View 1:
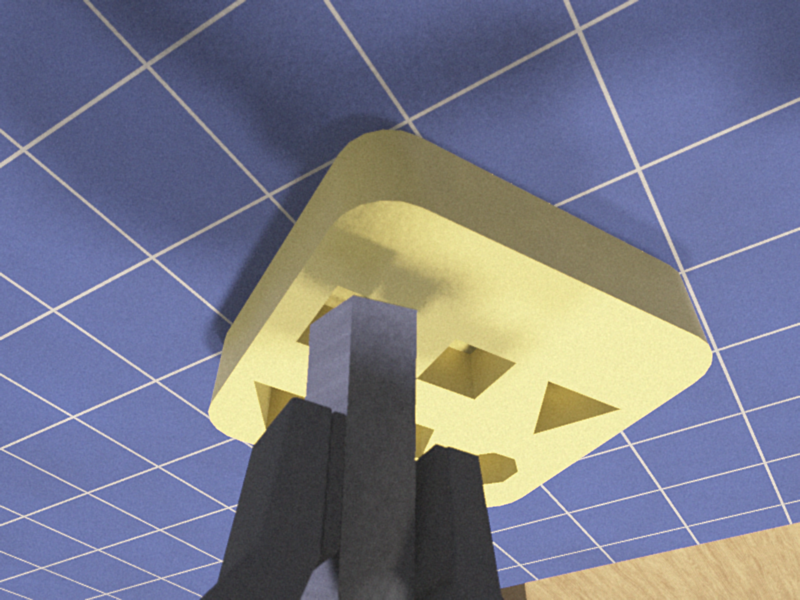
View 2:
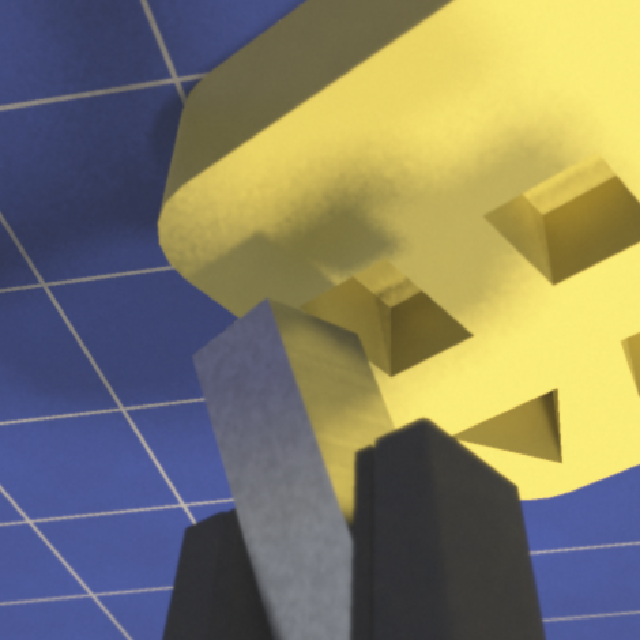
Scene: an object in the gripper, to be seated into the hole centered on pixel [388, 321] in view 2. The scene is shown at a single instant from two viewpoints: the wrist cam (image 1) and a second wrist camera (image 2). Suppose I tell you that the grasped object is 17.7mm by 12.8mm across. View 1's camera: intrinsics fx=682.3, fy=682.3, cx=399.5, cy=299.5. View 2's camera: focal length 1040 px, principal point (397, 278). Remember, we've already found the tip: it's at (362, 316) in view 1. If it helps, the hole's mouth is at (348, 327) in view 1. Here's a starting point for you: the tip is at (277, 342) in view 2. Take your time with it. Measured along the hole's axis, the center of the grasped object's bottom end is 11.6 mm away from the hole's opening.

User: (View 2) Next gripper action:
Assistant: Tilt the object's rear end 20.1° left and 7.8° towards the camera, pivoting on its tip. Shift the object 14 mm right and 9 mm away from the camera. Then push it straight in.
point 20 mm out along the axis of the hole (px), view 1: (343, 405)
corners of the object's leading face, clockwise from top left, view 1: (310, 323), (352, 293), (417, 308), (370, 335)
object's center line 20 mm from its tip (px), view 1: (357, 425)
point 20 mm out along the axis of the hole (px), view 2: (388, 441)
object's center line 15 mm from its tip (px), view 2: (312, 445)
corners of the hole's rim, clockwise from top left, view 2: (298, 307), (385, 258), (474, 335), (390, 377)
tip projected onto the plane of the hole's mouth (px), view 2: (283, 275)
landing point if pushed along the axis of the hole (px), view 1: (364, 271)
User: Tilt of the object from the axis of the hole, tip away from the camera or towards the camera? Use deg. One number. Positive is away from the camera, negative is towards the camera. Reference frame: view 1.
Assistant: -21.5
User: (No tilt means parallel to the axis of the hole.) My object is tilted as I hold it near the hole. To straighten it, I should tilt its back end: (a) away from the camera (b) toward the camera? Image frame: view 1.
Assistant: b
